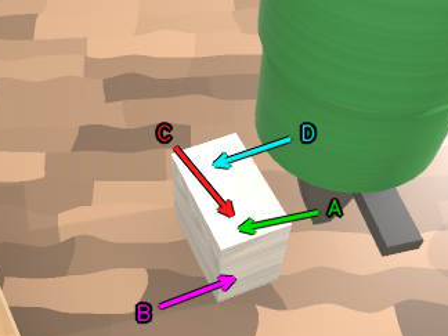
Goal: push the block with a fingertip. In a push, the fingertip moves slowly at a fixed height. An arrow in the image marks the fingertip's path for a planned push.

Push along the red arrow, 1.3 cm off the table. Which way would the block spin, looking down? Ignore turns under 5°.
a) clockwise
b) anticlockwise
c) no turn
a
